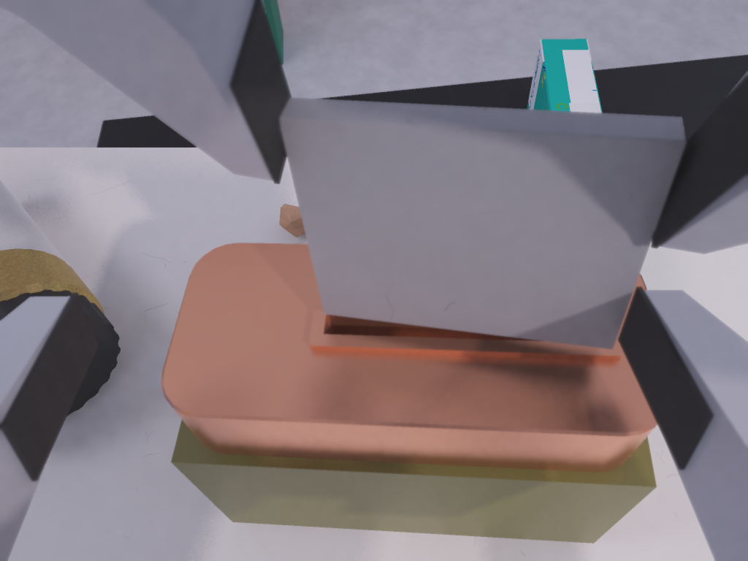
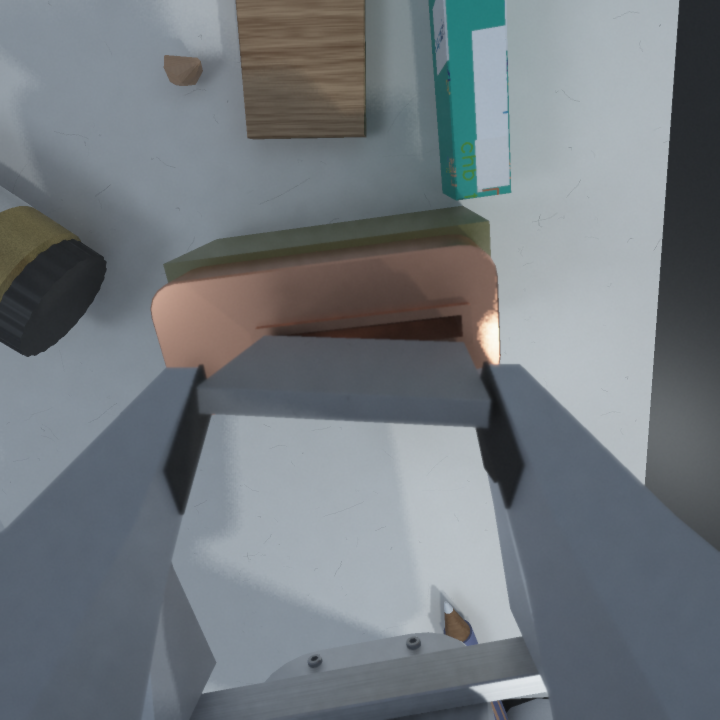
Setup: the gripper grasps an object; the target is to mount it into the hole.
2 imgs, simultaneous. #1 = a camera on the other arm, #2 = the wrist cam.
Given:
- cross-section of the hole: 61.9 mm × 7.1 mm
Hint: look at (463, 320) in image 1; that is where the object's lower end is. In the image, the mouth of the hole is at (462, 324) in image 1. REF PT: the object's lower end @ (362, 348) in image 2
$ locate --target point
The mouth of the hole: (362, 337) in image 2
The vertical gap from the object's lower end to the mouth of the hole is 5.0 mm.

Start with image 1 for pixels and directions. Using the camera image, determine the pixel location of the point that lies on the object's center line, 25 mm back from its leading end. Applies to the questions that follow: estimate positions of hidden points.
(466, 238)
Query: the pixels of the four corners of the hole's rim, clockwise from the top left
(327, 307), (603, 314), (607, 343), (323, 334)
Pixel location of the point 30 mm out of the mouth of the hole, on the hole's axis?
(472, 242)
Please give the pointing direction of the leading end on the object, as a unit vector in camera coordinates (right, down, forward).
[0.08, 0.66, 0.75]
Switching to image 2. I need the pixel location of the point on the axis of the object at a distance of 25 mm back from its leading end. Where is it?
(353, 371)
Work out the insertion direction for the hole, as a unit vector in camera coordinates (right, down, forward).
[0.05, -0.36, 0.93]
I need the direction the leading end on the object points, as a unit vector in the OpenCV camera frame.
[0.10, -0.25, 0.96]
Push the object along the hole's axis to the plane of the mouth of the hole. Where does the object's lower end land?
(362, 342)
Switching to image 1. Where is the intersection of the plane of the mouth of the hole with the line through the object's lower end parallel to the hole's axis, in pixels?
(462, 331)
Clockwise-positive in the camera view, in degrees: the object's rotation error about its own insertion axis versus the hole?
8°
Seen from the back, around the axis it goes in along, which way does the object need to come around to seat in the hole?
Counterclockwise
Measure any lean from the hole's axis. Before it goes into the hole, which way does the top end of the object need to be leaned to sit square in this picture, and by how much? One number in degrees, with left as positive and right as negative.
-3°
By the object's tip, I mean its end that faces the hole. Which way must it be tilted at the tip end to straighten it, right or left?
left
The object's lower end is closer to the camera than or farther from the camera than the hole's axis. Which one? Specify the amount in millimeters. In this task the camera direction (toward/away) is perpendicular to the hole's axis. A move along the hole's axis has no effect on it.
1.9 mm closer
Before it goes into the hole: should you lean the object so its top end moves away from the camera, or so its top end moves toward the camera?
toward
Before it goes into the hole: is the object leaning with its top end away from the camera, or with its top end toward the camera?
away
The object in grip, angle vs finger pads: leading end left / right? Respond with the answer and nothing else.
Right
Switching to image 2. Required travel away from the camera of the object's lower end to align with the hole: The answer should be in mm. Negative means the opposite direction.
-1.9
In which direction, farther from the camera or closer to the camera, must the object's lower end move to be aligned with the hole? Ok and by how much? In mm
1.9 mm closer
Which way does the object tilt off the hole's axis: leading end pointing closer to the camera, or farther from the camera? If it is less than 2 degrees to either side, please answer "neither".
Farther
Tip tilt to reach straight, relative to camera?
6° toward the camera.
